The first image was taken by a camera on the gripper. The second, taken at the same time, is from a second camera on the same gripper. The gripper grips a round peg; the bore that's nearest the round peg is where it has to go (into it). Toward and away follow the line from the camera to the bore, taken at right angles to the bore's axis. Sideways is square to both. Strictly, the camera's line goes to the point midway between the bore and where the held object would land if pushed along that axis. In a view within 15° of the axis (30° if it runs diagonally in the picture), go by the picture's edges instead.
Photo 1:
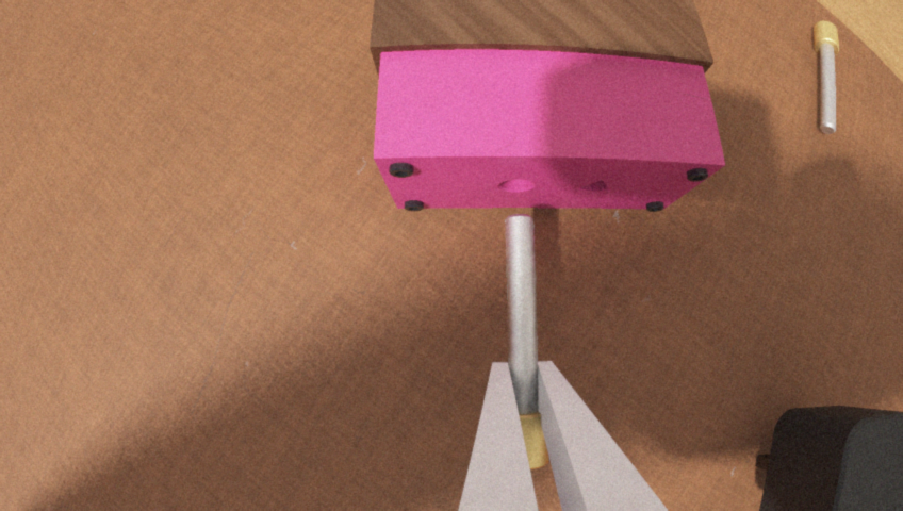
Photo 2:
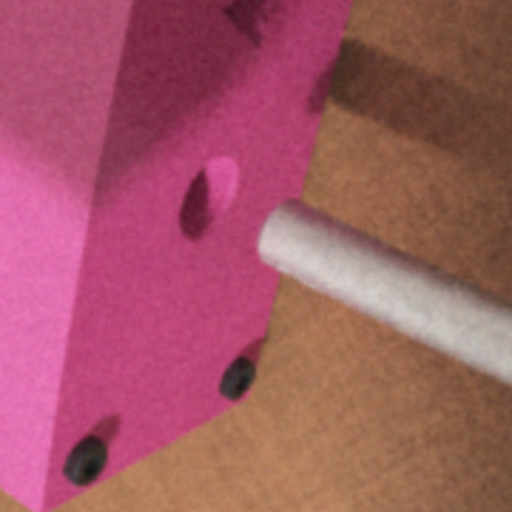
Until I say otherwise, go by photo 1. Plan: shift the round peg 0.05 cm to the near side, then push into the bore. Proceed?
Yes. It's already straight, so go ahead.
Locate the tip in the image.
[519, 216]
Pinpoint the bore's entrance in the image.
[516, 186]
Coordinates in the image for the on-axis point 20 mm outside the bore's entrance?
[519, 262]
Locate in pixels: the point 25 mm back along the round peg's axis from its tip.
[522, 315]
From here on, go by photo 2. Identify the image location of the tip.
[273, 226]
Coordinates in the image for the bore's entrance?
[209, 198]
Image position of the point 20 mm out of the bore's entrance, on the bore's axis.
[367, 280]
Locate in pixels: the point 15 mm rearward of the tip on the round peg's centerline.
[397, 288]
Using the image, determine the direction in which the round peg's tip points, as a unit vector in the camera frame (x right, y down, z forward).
[-0.86, -0.35, 0.36]
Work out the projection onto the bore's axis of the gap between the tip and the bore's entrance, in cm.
0.81
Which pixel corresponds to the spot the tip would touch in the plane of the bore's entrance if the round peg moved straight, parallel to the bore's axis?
[212, 194]
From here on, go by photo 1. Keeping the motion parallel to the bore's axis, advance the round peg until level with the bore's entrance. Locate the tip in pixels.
[517, 186]
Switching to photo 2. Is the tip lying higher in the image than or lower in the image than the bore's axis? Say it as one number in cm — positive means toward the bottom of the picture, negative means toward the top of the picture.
-0.05
